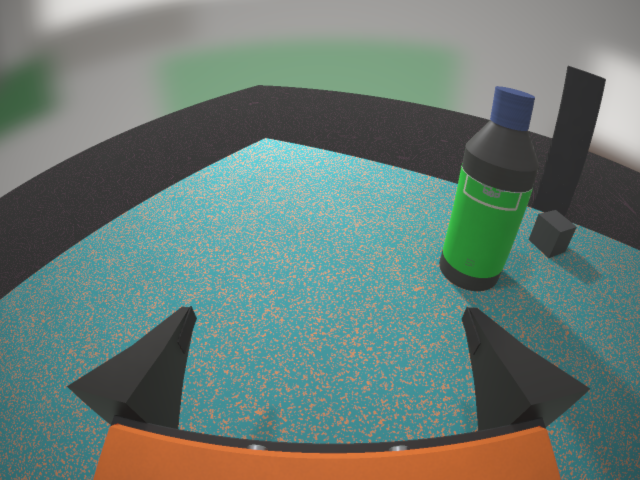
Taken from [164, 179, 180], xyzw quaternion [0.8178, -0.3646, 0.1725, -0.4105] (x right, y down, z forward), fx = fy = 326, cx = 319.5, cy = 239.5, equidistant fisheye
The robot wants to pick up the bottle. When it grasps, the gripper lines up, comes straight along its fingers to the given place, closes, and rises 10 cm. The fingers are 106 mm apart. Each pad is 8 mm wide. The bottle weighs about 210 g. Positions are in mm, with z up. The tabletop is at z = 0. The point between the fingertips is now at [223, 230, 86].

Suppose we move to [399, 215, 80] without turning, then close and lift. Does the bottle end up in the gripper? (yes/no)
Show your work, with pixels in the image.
Open fingertips: [434, 183] and [551, 190]
Their height above the table: 80 mm
Way in: clear.
The fingers overlap it by 31 mm from their tips.
Width at the pads: 55 mm
Once gripped, the pads press on it head-on.
Weight: about 210 g
Center of mass: [489, 205]
The pads can hold that.
Answer: yes

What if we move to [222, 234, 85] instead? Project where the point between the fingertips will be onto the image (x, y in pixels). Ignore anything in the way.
[320, 314]

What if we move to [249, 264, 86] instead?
[312, 247]

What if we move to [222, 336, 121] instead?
[173, 160]

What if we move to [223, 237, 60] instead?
[317, 345]
